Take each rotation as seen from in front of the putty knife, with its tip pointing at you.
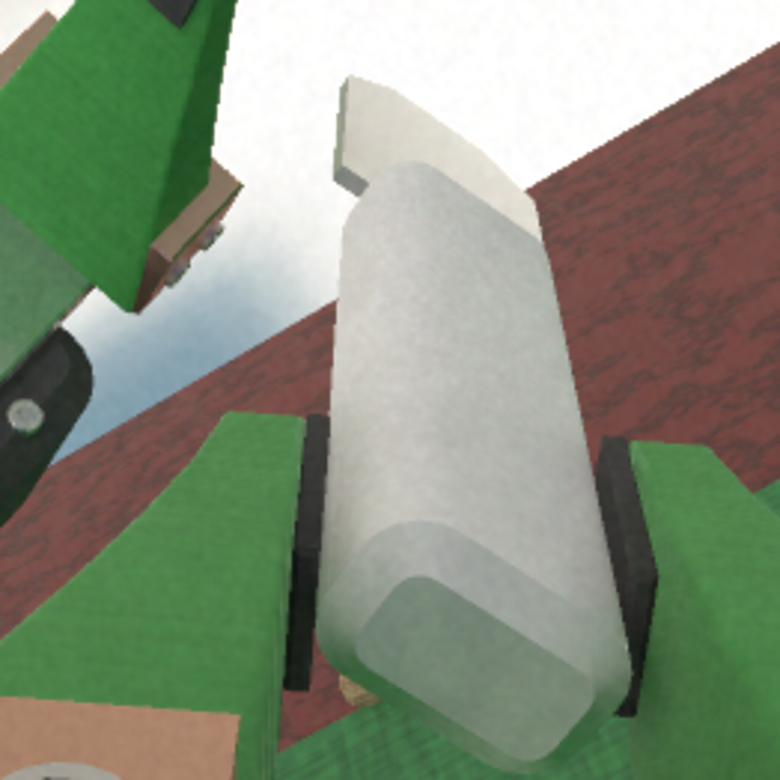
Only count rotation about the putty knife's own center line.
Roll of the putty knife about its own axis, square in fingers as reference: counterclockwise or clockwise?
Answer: Counterclockwise
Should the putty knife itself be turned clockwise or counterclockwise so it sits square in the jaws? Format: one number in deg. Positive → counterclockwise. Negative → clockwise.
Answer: -30
